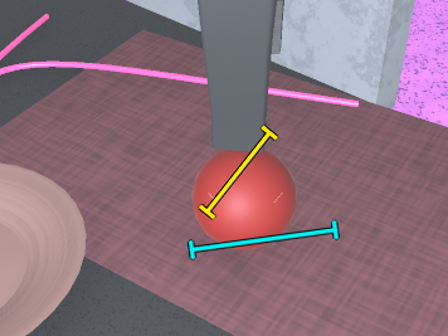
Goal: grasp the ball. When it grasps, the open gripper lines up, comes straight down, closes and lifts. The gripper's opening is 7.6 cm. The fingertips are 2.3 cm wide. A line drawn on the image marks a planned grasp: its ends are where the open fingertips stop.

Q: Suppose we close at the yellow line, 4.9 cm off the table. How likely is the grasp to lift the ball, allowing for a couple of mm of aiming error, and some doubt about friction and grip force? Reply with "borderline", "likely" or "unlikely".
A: unlikely
